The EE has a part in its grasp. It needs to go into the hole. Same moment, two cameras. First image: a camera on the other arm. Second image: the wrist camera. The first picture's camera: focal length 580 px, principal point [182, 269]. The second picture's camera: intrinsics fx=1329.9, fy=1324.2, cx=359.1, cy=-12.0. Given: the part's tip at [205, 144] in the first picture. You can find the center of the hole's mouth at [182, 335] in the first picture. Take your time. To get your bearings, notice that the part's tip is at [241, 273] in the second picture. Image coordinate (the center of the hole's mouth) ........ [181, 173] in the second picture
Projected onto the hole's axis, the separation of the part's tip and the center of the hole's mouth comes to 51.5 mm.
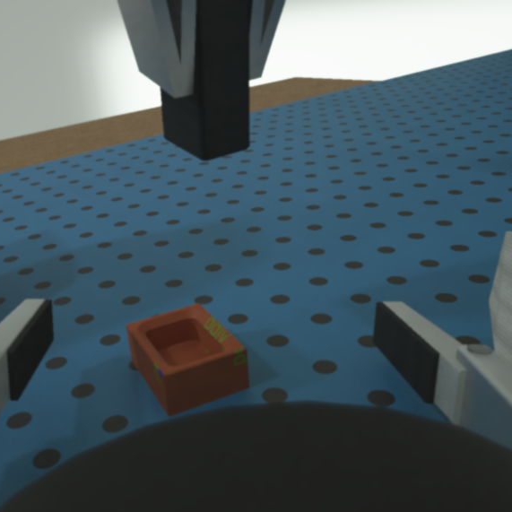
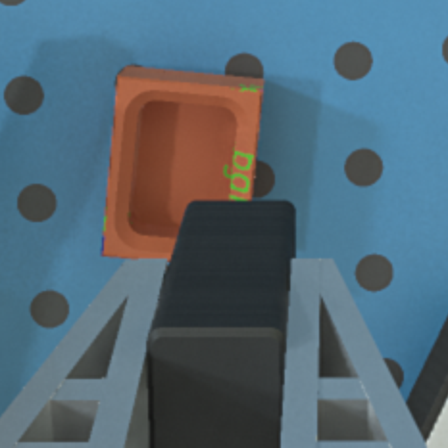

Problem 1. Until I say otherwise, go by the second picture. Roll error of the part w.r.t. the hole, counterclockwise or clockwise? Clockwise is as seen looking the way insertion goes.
Counterclockwise
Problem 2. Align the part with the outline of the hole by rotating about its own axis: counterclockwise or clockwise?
Clockwise
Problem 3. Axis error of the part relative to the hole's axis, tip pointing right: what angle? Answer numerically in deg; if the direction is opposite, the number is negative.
+2
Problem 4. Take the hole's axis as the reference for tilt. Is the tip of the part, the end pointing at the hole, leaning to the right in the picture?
Yes
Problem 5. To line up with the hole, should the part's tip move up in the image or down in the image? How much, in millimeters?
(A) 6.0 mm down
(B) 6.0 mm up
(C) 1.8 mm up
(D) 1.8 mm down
C
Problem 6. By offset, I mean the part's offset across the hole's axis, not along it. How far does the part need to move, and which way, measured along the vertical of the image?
1.8 mm toward the top
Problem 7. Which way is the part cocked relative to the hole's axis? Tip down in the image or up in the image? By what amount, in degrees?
8° up
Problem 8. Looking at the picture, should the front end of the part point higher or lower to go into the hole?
lower
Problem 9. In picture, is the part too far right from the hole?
Yes
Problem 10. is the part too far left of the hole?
no
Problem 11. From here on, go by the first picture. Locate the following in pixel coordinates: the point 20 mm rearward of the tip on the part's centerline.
[201, 60]
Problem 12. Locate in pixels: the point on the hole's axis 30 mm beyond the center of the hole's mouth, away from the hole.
[170, 235]
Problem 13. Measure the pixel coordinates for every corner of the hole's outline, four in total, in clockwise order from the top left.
[141, 325], [193, 310], [228, 345], [171, 364]
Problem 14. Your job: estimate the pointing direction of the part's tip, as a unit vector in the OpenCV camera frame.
[0.07, 0.84, 0.54]
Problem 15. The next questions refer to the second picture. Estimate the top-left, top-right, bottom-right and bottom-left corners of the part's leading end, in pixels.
[190, 202], [291, 202], [291, 341], [193, 342]
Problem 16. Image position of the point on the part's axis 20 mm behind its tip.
[229, 348]
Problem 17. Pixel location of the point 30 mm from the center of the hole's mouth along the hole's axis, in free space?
[164, 218]
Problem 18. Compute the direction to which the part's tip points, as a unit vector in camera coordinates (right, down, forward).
[-0.02, -0.21, 0.98]
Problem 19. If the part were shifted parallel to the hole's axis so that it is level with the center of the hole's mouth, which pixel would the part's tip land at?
[252, 183]
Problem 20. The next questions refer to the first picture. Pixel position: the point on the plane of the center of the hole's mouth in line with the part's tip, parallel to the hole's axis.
[221, 324]
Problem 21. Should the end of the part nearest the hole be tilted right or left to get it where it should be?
right
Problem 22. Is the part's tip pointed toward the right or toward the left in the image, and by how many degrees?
Toward the left, 2°
